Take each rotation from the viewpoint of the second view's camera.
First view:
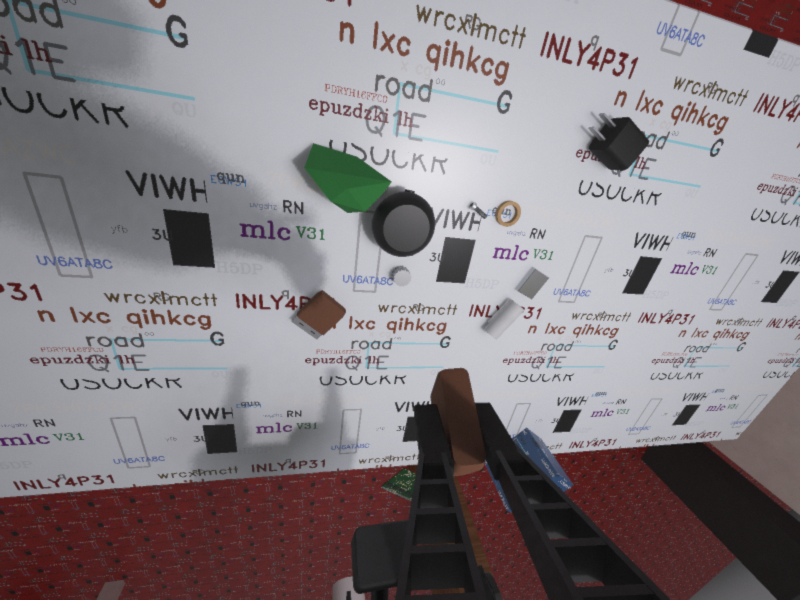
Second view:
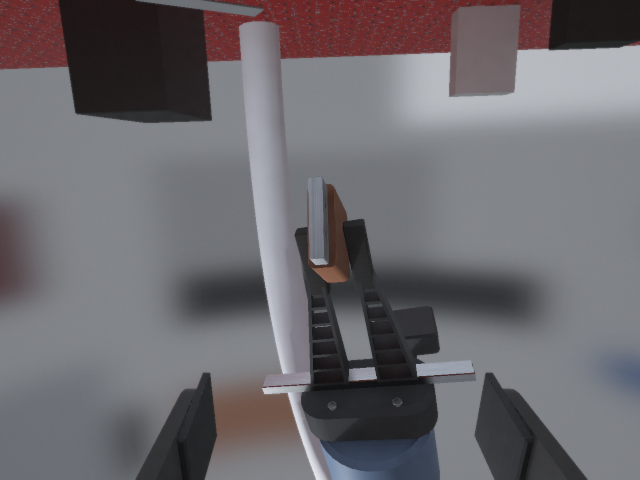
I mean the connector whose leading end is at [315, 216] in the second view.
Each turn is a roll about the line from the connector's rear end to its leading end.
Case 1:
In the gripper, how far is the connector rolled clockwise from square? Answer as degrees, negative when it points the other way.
3
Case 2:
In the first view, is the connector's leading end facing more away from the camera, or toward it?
Away
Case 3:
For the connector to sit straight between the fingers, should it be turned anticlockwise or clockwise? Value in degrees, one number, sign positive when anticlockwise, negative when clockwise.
3
